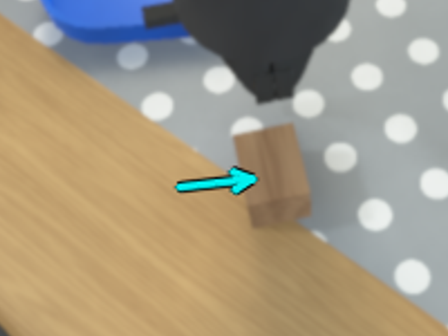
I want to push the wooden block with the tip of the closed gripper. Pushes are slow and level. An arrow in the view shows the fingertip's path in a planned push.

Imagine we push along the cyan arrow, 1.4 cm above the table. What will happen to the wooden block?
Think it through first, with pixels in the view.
The push goes from [179, 187] to [252, 179].
In the view, it goes mostly right.
The center of mass is at [272, 176].
The push's line passes through the center of mass.
Pushing right, through the center of mass, slides it with almost no turn.
Answer: It slides along with almost no turn.
